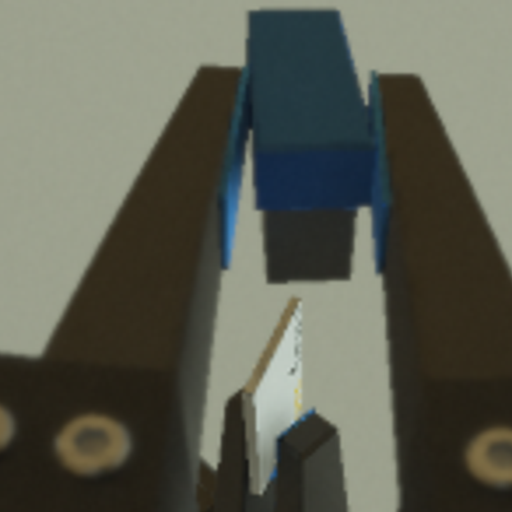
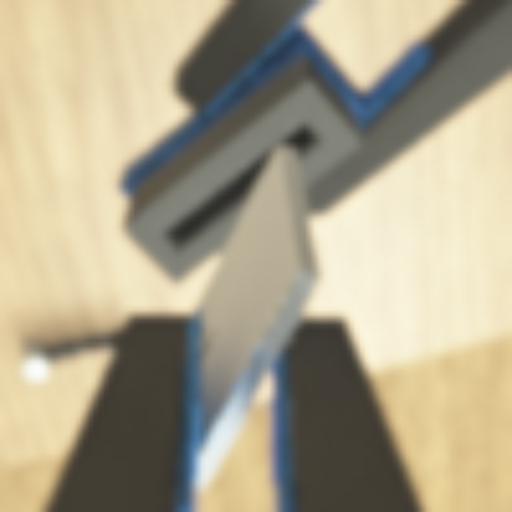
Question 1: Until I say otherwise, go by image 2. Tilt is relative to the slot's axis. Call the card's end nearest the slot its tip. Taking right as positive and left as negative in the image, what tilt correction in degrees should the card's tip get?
2°
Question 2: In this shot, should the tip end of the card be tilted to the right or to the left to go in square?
It should be tilted to the right.
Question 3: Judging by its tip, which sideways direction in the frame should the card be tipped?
Right
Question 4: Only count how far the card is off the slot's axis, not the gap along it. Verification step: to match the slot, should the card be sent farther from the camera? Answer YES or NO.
YES
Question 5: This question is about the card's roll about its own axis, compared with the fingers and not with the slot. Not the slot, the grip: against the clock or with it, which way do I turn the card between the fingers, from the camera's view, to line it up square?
against
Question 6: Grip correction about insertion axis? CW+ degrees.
-24°
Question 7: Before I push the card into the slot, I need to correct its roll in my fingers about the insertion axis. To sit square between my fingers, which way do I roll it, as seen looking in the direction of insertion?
Counterclockwise
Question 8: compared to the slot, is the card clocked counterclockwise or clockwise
counterclockwise
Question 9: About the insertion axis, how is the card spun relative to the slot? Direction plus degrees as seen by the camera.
CCW 24°
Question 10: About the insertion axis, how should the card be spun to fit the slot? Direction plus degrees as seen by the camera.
CW 24°
